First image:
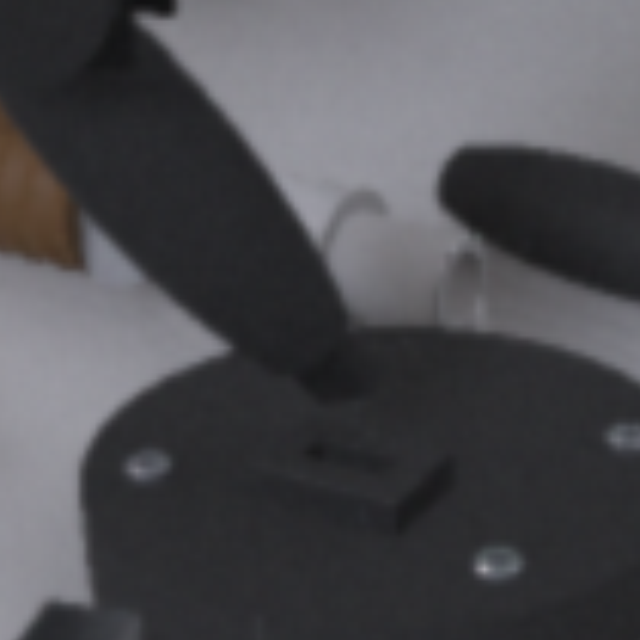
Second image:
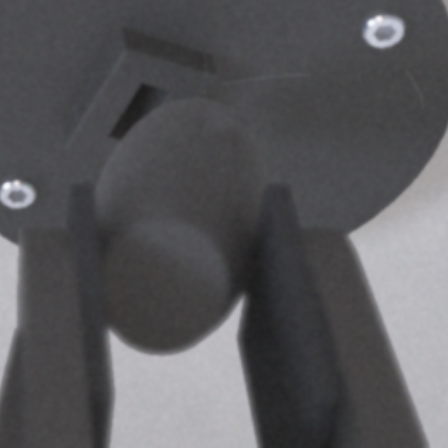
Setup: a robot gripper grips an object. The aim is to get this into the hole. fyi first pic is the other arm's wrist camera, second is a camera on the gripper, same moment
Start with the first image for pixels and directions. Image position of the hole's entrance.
[350, 456]
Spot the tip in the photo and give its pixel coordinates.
[352, 391]
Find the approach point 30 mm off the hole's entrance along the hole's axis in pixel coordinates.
[339, 186]
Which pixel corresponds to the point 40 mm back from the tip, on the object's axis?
[112, 114]
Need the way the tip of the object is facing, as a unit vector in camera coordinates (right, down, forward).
[0.55, 0.61, 0.57]
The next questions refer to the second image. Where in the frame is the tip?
[198, 134]
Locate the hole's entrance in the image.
[139, 114]
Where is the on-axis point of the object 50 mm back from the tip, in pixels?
[169, 255]
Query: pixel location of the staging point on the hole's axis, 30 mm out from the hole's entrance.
[168, 312]
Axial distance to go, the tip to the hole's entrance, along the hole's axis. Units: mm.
4.2 mm
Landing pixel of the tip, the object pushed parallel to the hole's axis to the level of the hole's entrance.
[193, 110]
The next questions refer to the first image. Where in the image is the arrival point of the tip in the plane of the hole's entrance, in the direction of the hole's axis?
[353, 426]
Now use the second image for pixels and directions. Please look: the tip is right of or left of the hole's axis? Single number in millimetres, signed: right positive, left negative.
6.7
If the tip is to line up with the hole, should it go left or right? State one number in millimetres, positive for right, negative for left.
-6.7
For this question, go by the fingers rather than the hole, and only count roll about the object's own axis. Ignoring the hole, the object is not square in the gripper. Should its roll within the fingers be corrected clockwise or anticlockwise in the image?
Anticlockwise
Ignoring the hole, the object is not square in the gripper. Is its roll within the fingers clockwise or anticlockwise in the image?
Clockwise
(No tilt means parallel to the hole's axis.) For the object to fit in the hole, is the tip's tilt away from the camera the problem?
Yes
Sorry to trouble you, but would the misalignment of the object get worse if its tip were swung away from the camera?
Yes
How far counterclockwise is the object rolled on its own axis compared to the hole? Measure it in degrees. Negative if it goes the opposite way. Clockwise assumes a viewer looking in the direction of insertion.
-1.0
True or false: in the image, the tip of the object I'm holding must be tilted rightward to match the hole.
False
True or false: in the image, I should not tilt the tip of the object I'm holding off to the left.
False
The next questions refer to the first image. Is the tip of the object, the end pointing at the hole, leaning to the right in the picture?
Yes
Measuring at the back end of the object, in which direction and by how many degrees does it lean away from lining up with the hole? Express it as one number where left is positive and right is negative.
+34.0°
